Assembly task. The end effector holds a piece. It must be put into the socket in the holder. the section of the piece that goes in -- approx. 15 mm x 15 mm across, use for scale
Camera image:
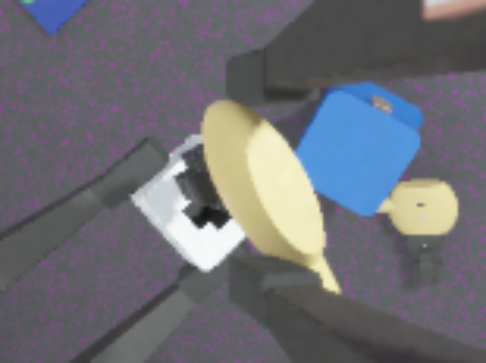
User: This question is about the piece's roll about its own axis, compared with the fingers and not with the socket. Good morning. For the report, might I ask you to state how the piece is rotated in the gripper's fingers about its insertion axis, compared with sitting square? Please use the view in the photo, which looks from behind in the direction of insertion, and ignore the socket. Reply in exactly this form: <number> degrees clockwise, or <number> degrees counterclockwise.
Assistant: 27 degrees counterclockwise
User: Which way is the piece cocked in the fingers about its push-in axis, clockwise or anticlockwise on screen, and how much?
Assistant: anticlockwise, 27°
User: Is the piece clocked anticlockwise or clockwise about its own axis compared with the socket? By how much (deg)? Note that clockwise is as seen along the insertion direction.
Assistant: clockwise, 14°
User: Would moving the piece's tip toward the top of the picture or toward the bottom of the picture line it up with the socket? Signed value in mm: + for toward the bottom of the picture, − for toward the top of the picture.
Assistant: 9
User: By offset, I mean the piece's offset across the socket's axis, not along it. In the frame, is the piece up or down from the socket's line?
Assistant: It's up from the line in the frame.
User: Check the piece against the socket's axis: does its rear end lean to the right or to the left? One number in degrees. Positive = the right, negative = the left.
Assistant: 0
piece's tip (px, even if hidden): (202, 173)
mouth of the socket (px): (210, 202)
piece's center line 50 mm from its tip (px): (262, 186)
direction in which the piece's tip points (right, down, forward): [-0.29, 0.02, 0.96]
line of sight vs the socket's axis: 15°
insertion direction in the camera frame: [-0.28, 0.03, 0.96]
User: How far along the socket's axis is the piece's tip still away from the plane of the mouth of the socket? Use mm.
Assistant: Can't tell exactly when looking along the axis: probably 6 to 31 mm. A look from the side would settle it.
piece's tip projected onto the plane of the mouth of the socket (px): (183, 170)
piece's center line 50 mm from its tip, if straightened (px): (261, 183)
